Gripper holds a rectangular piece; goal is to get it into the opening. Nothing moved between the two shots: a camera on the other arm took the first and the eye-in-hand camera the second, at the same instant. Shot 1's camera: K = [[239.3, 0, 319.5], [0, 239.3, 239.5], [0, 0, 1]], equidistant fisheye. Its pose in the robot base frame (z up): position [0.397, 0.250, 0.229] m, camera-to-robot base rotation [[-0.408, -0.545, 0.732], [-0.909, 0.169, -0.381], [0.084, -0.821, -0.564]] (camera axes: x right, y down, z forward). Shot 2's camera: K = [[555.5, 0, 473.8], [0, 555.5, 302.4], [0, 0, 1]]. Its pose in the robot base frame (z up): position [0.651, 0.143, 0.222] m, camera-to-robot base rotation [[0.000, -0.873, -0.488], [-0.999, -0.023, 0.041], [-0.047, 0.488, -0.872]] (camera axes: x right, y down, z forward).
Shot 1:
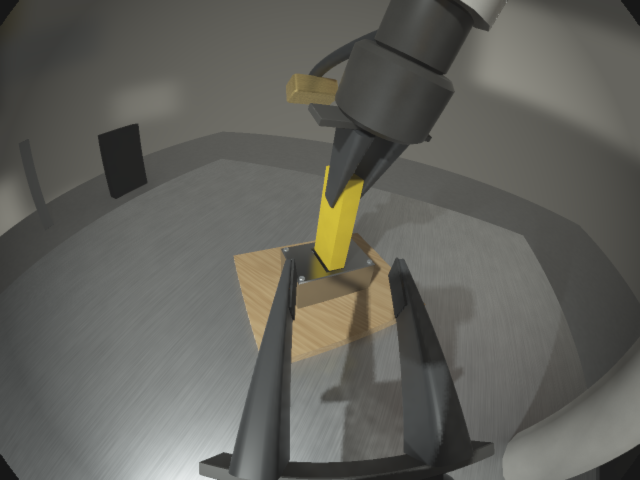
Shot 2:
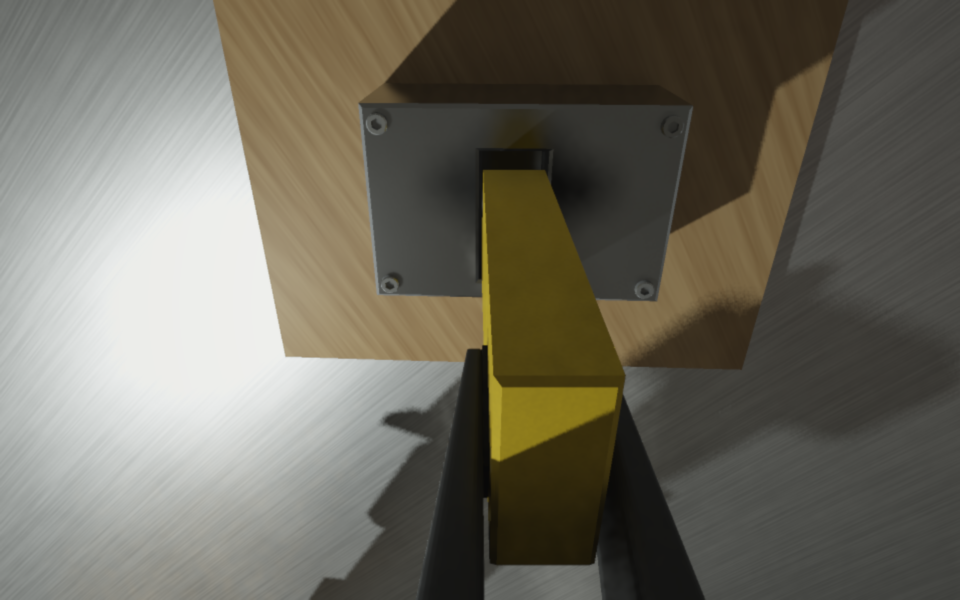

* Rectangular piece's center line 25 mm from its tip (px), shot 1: (331,241)
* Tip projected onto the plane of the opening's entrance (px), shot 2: (511,230)
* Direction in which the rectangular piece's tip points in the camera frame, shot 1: [-0.13, 0.83, 0.55]
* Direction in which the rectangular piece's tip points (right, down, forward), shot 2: [0.00, -0.49, 0.87]
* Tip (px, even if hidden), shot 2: (511,232)
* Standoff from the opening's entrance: 1.4 mm
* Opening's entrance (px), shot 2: (511,220)
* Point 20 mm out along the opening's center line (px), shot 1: (328,244)
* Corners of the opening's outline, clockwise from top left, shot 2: (478,151), (549,152), (541,281), (478,280)
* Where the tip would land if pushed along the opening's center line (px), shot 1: (328,259)
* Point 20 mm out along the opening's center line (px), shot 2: (512,245)
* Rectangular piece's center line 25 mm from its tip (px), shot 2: (516,265)

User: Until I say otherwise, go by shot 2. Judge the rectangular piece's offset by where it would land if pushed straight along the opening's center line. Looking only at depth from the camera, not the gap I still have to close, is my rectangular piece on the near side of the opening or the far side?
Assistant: It's on the far side.
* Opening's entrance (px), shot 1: (327,258)

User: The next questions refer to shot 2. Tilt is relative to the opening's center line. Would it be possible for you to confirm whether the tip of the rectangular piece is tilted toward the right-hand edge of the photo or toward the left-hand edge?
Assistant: It is tilted toward the left-hand edge.
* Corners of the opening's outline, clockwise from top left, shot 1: (311,249), (327,245), (343,267), (326,271)
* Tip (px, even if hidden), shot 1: (328,258)
